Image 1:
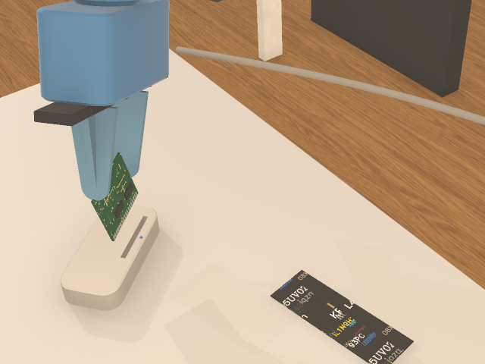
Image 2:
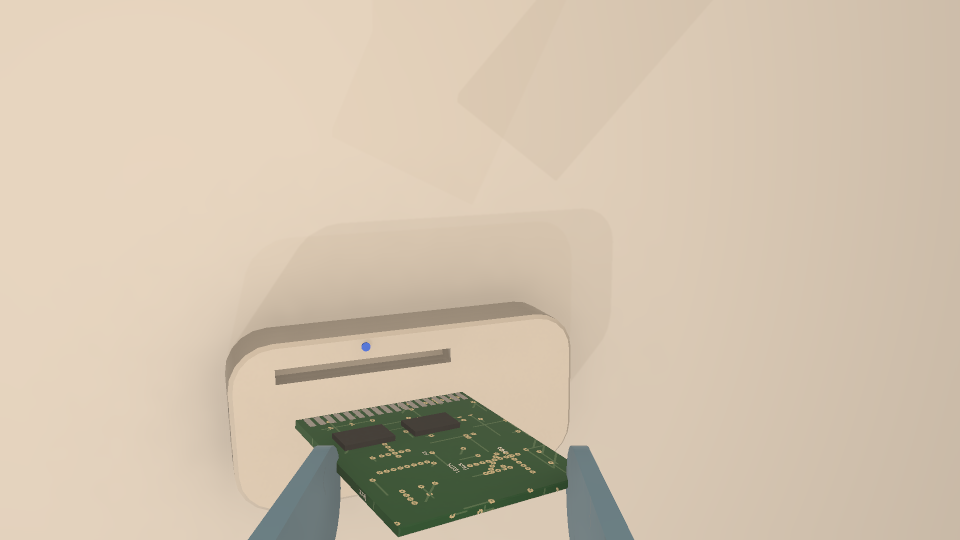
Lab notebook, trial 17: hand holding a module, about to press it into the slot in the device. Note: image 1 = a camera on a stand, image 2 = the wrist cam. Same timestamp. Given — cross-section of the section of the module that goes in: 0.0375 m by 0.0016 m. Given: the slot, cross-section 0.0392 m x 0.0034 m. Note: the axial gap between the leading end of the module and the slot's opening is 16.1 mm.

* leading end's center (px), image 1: [125, 216]
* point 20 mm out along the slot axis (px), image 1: [130, 213]
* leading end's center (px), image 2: [384, 408]
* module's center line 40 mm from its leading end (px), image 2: [500, 501]
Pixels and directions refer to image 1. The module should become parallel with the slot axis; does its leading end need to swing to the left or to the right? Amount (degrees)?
left, 10°
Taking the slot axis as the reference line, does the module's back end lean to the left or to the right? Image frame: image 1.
left
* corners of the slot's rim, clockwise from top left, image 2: [274, 370], [450, 348], [450, 362], [275, 385]
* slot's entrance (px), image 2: [366, 365]
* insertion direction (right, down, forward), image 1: [0.05, 0.77, 0.64]
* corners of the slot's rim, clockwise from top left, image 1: [143, 215], [148, 216], [125, 258], [120, 257]
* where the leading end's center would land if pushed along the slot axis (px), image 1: [129, 235]
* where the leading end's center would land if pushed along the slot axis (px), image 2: [366, 382]
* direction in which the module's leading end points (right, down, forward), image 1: [0.17, 0.60, 0.78]
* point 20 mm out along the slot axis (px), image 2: [388, 397]
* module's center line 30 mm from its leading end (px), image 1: [111, 187]
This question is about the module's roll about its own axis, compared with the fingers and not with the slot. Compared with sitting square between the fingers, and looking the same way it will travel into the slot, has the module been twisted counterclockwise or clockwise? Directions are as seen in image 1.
clockwise
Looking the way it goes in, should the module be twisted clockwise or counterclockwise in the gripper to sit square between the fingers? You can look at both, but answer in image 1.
It should be twisted counterclockwise in the gripper.
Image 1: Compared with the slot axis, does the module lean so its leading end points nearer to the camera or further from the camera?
further
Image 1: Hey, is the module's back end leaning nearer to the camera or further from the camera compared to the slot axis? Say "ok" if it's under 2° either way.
nearer
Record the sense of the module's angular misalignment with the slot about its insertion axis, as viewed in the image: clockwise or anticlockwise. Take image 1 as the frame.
clockwise
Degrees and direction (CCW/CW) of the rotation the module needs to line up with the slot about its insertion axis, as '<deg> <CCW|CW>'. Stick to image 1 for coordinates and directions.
5 CCW
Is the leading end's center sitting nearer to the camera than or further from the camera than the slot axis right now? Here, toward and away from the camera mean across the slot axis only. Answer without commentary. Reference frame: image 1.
further
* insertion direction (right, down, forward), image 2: [-0.36, -0.19, 0.92]
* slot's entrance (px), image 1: [134, 236]
